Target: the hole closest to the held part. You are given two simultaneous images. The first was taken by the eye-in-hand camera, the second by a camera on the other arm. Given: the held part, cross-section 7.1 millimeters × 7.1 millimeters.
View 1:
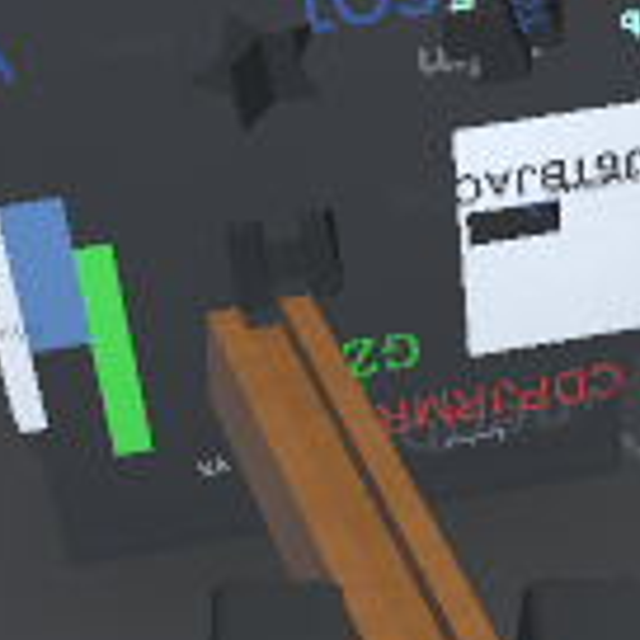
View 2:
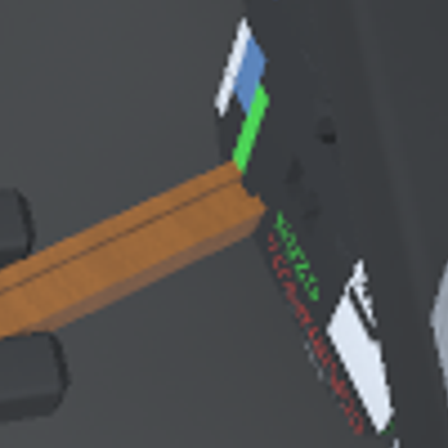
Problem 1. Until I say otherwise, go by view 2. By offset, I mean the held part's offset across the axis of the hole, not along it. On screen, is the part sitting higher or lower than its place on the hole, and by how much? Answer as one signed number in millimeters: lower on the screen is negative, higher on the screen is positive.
+1.8 mm

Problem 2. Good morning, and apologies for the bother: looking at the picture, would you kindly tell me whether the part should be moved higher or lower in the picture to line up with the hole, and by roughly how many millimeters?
Lower, by 1.8 mm

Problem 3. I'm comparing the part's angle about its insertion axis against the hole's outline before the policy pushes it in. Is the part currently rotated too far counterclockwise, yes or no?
No.

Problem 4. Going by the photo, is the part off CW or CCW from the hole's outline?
It's off 6.6° CW.

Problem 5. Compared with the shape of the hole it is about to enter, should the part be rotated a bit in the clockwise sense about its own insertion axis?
No

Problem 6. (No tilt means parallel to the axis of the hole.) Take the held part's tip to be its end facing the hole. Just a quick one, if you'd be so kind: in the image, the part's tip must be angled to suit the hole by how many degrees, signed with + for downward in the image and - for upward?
+9.2°

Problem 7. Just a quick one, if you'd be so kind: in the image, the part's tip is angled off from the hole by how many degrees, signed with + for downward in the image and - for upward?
-9.2°

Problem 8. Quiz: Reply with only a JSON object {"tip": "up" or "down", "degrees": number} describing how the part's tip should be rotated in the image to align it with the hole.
{"tip": "down", "degrees": 9.2}

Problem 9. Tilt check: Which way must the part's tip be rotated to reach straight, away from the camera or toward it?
The tip must be rotated 4.2° toward the camera.

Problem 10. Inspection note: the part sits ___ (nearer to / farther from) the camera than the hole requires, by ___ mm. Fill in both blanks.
Farther from, 3.1 mm

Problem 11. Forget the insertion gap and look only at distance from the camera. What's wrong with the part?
Too far from the camera.
